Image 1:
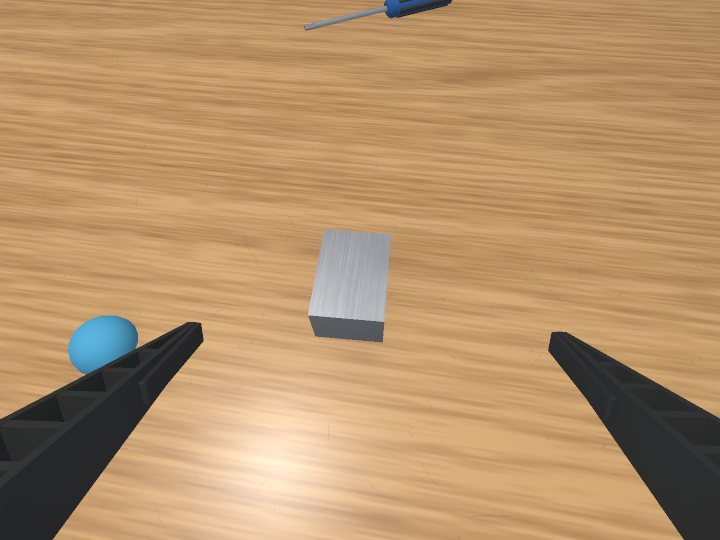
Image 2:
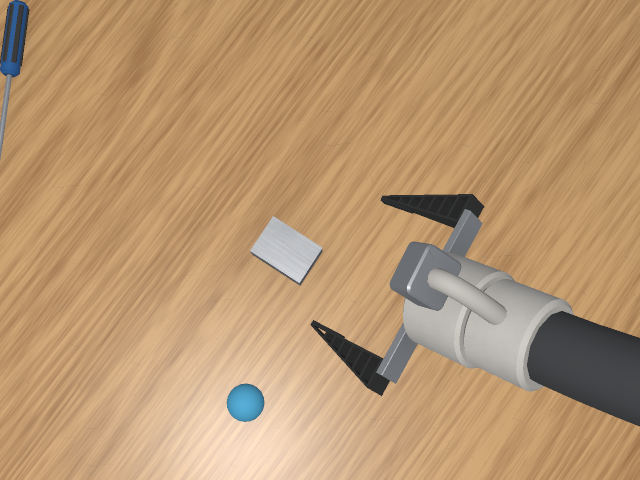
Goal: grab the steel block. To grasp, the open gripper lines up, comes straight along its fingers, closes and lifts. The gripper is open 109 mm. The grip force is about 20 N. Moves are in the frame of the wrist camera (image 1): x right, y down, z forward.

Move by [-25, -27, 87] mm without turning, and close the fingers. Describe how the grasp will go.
It's held firmly, and lifts cleanly.

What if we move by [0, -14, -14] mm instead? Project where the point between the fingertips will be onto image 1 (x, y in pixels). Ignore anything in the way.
[374, 294]

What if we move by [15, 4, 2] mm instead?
[420, 347]
